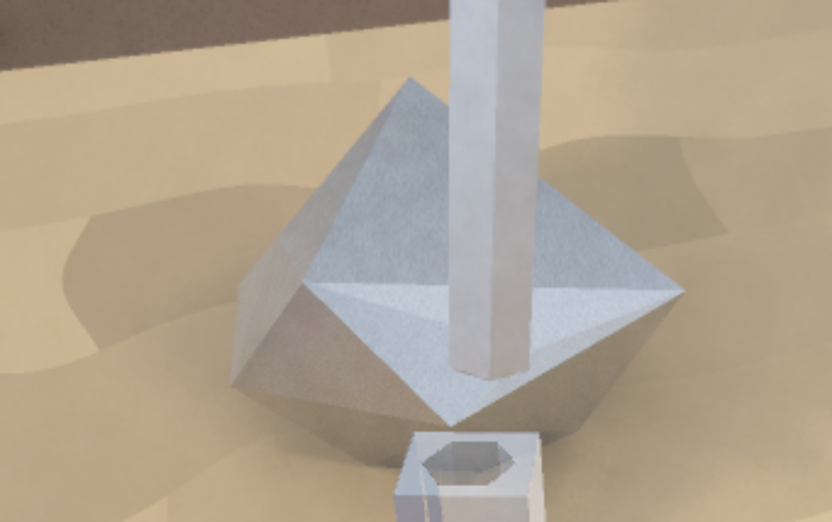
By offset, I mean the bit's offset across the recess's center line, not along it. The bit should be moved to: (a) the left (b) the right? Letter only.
a

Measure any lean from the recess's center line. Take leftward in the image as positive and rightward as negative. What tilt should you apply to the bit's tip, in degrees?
-6°

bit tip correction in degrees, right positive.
6

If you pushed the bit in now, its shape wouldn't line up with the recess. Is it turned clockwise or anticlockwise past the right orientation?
It's turned clockwise past it.

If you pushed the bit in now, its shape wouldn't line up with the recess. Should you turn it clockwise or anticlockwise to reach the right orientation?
Turn it anticlockwise.
